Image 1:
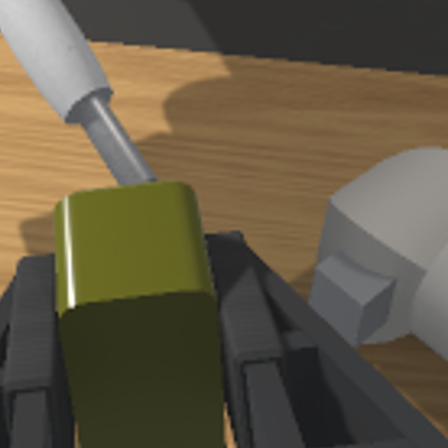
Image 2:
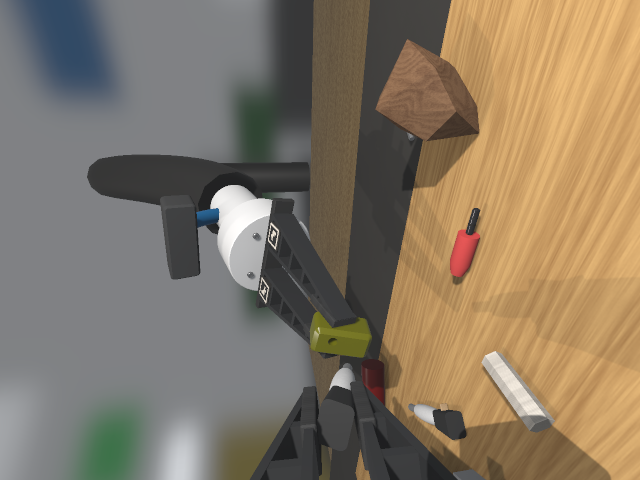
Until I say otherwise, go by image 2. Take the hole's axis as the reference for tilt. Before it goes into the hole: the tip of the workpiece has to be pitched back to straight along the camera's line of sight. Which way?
Toward the lens
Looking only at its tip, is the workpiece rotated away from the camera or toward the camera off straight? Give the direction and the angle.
Away from the camera, 31.4°
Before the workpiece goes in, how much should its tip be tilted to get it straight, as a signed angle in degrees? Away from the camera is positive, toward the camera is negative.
-31.4°
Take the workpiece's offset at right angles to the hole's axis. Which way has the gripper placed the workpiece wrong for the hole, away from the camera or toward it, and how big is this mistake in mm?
Away from the camera, 7 mm.
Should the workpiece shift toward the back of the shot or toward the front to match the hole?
Toward the front
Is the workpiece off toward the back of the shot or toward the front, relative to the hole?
Toward the back
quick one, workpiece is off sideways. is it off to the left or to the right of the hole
to the right
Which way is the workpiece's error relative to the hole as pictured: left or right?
Right
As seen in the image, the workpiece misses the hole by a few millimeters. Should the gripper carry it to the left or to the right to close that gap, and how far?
To the left, 5 mm
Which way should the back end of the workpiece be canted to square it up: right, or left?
It should be canted right.
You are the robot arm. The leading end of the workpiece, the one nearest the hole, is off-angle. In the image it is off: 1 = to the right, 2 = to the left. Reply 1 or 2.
1
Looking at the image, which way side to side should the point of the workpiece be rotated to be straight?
Left
